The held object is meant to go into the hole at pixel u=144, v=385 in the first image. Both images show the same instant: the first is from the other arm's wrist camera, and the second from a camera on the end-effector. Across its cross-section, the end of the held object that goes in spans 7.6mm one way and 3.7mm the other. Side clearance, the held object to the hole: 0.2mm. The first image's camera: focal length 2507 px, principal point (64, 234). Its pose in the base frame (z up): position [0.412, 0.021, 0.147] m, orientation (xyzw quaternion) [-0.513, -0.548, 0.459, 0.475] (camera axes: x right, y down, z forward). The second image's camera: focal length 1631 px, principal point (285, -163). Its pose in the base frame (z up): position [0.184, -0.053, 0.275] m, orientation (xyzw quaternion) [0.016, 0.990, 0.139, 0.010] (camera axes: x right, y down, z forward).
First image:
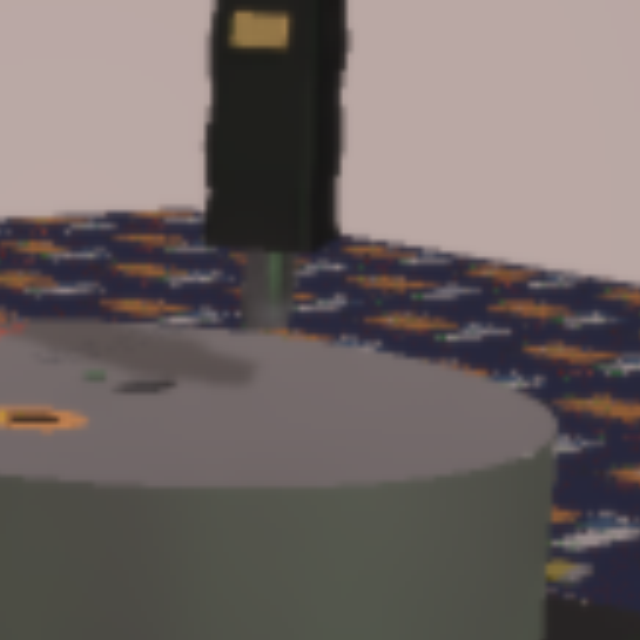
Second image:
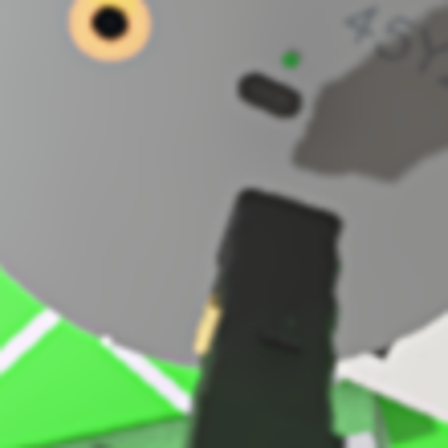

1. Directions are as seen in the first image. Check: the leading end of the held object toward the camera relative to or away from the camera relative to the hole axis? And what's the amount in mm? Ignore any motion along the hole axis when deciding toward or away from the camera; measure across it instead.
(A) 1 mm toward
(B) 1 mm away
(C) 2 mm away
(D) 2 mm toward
C
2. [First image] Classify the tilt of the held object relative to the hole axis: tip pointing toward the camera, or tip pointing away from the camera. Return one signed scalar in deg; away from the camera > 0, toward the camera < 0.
2
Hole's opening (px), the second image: (270, 96)
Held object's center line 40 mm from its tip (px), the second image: (259, 422)
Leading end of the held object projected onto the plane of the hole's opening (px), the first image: (263, 389)
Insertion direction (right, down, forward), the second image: [0.01, -0.28, 0.96]
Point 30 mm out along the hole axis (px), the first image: (162, 51)
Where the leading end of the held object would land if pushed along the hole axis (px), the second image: (284, 181)
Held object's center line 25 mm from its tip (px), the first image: (279, 49)
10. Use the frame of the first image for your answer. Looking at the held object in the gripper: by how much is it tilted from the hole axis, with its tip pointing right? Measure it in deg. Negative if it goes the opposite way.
1
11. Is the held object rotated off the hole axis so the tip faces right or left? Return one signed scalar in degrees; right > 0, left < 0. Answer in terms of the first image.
1
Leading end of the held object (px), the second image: (283, 206)
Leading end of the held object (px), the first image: (267, 326)
